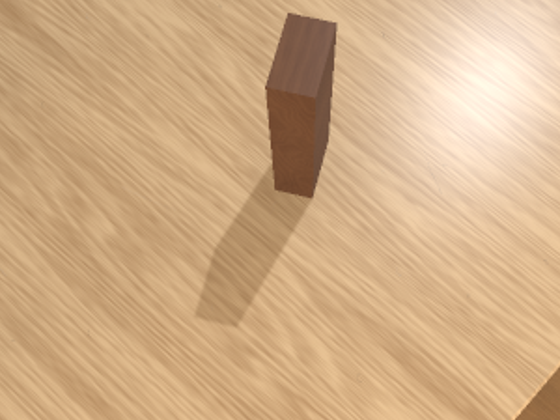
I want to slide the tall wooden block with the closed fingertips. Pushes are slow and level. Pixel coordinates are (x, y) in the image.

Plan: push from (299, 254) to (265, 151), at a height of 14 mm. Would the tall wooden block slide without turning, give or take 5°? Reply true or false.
false
